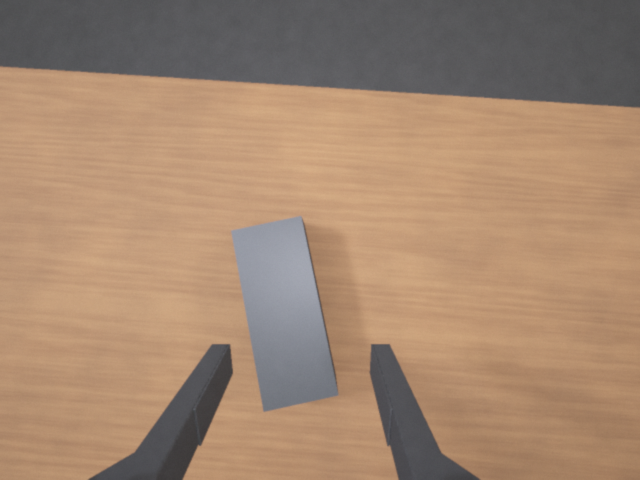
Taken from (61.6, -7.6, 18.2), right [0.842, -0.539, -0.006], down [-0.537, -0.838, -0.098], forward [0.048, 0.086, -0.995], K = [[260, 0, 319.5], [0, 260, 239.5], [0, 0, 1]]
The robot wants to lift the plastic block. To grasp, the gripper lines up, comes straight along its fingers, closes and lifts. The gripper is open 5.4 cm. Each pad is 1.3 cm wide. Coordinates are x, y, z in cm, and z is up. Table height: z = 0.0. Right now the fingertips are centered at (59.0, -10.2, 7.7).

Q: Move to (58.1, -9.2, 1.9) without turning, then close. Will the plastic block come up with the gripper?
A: Yes.

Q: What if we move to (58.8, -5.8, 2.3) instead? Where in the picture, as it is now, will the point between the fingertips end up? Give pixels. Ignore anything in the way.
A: (267, 265)

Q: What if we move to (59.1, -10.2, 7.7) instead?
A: (304, 356)

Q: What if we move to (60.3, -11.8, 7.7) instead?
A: (352, 376)

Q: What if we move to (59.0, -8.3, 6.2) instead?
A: (281, 311)

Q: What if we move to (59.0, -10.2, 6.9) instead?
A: (302, 351)

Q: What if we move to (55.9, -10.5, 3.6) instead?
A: (262, 369)

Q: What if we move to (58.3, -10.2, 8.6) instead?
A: (283, 378)
